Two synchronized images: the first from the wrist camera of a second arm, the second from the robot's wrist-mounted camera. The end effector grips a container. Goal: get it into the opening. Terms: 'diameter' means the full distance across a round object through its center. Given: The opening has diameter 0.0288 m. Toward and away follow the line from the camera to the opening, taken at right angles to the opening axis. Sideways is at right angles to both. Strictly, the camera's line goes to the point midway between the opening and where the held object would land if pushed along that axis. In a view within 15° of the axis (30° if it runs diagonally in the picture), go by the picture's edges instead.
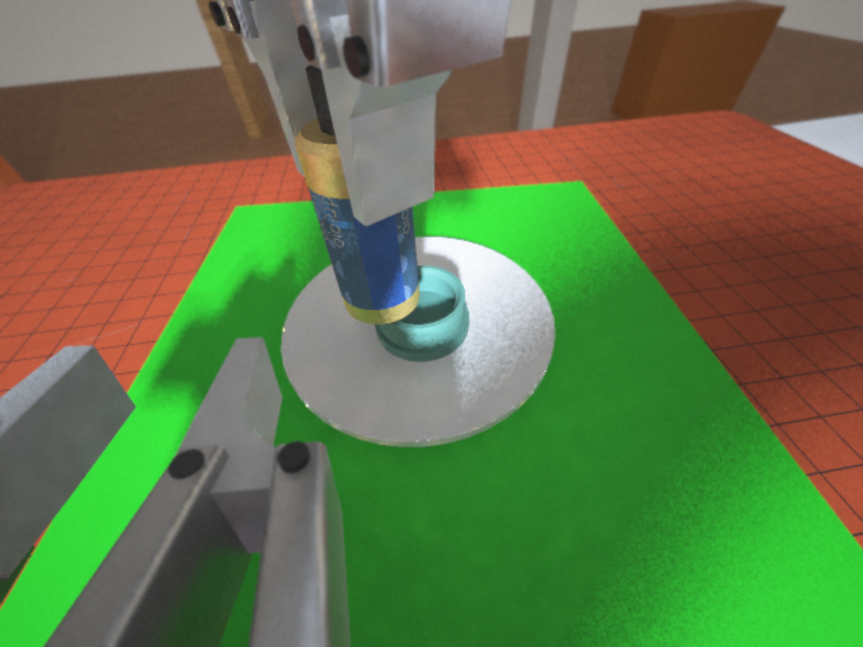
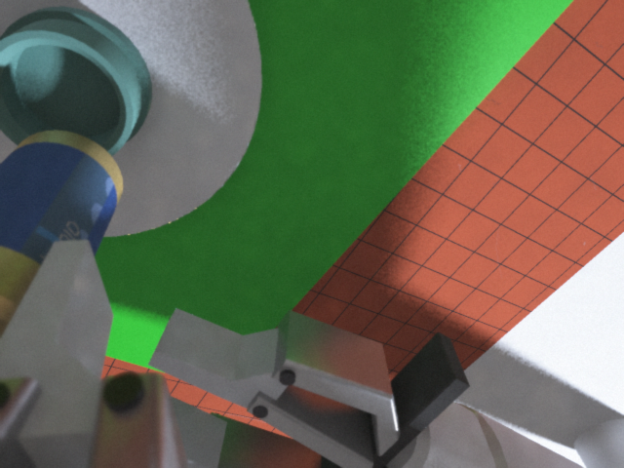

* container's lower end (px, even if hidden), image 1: (383, 300)
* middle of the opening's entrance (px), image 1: (419, 294)
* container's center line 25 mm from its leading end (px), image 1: (371, 242)
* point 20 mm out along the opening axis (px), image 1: (416, 253)
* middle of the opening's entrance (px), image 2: (59, 104)
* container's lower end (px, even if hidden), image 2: (71, 174)
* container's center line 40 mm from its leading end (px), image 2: (5, 274)
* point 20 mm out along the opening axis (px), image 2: (29, 137)
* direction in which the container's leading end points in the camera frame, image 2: [-0.11, -0.58, 0.81]
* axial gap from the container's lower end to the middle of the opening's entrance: 7 mm
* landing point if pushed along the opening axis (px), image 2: (79, 161)
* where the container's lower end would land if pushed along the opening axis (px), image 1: (385, 314)
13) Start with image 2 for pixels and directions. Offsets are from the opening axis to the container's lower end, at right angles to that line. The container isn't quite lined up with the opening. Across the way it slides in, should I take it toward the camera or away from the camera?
toward
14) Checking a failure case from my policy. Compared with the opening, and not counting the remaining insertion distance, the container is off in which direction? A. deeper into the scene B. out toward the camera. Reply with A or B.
A
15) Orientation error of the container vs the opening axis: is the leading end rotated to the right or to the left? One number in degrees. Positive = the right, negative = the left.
0.6
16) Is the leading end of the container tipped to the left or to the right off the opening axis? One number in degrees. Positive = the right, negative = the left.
0.6
